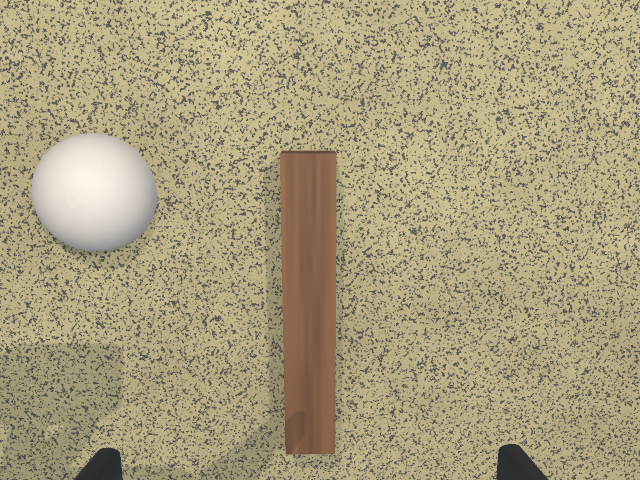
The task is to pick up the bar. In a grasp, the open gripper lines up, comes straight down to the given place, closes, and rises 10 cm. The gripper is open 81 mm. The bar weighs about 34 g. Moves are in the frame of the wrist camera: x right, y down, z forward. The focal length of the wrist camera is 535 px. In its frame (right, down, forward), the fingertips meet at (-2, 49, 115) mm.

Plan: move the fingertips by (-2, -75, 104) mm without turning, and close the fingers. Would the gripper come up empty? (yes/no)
no

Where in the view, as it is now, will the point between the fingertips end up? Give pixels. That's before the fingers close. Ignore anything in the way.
(310, 175)

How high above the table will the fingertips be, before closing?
11 mm

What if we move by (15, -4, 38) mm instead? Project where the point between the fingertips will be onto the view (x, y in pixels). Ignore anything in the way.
(366, 394)

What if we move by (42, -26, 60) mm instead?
(443, 309)

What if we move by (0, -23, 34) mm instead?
(312, 330)

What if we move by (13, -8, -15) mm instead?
(377, 458)
